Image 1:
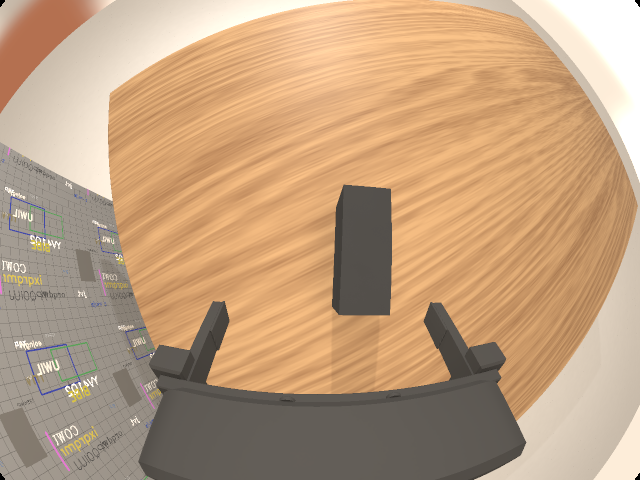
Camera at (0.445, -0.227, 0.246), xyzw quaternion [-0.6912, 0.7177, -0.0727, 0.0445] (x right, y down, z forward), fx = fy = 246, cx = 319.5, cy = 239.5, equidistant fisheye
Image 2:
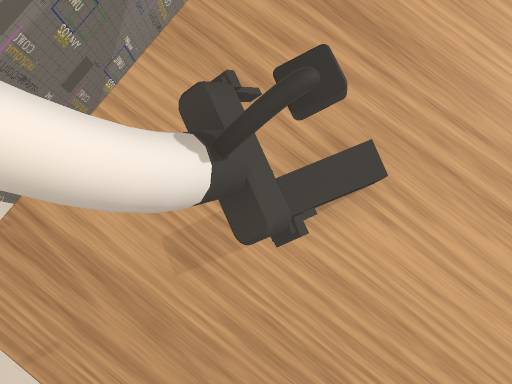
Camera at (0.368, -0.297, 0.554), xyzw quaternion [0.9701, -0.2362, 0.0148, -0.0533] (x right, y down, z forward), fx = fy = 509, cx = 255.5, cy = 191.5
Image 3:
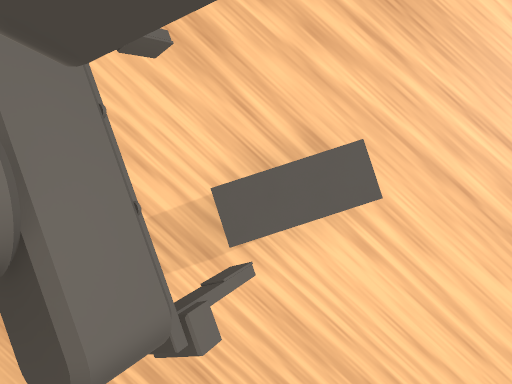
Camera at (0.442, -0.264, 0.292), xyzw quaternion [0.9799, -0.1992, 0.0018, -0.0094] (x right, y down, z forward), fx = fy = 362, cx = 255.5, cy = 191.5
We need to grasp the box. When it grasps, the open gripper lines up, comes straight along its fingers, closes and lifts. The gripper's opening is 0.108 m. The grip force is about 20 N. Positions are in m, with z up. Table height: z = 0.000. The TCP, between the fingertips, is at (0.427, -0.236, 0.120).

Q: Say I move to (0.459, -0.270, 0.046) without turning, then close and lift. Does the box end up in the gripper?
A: Yes
